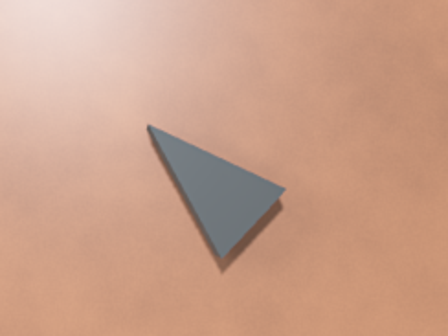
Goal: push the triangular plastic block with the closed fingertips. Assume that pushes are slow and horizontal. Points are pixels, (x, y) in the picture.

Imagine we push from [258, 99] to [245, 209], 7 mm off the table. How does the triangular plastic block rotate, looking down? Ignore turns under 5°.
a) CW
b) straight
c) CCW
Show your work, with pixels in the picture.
In the picture, it goes mostly down.
The center of mass is at [215, 190].
The push's line passes right of the center of mass.
Pushing down, right of the center of mass, turns it clockwise.
Answer: a
